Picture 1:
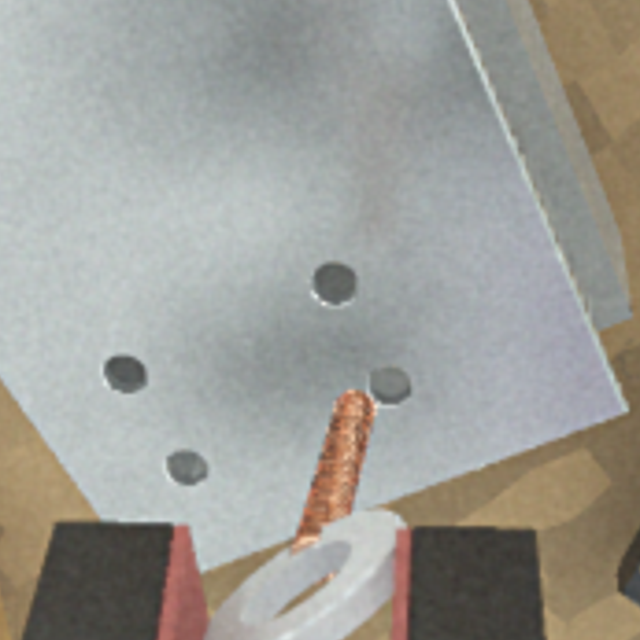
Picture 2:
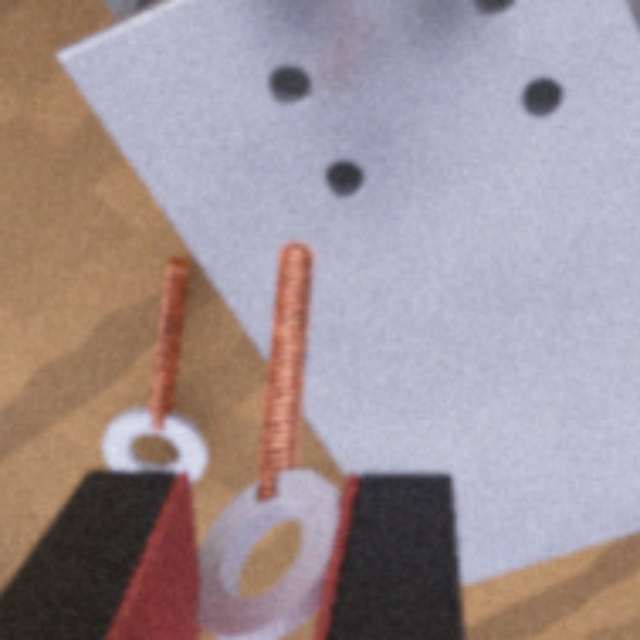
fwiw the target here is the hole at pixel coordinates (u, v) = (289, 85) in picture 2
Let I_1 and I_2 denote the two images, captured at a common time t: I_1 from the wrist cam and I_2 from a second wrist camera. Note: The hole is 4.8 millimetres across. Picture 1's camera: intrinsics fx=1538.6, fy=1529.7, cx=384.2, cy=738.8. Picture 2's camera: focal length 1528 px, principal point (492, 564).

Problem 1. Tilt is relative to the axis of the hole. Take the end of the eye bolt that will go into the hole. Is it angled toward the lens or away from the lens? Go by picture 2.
Toward the lens
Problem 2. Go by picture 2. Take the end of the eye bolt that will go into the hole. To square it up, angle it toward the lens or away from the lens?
Away from the lens
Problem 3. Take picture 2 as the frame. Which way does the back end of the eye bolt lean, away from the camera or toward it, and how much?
Away from the camera, 10 degrees.
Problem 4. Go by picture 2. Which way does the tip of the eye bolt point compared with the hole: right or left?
Left
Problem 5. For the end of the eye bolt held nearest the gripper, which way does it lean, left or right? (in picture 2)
right
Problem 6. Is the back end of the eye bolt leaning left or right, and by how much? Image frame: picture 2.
Right, 4°
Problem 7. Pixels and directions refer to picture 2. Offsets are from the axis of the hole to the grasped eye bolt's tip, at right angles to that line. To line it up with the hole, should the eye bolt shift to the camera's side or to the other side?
the camera's side
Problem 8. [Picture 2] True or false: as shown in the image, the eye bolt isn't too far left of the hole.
True
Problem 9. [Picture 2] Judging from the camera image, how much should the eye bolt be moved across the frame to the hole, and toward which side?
4.6 mm toward the left
